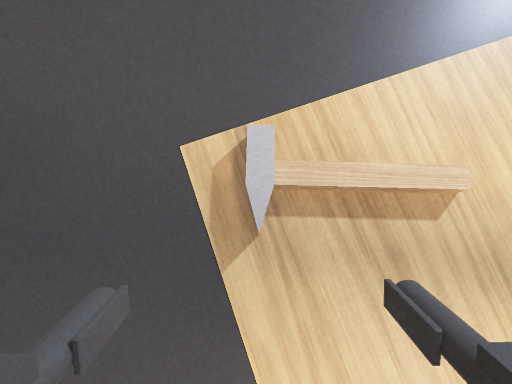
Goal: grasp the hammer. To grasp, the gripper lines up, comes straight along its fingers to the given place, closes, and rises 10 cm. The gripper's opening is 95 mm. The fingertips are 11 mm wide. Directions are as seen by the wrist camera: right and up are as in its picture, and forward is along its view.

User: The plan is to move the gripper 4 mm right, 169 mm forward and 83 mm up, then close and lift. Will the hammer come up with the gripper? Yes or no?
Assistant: Yes

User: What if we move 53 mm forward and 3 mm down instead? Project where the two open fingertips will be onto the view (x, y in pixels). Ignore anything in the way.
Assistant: [165, 273] and [346, 269]

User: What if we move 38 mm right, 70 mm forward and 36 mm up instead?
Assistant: [239, 198] and [404, 194]

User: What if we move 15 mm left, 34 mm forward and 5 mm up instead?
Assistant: [123, 266] and [325, 262]

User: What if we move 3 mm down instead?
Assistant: [129, 307] and [383, 301]

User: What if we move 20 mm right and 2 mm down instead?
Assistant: [183, 304] and [437, 298]
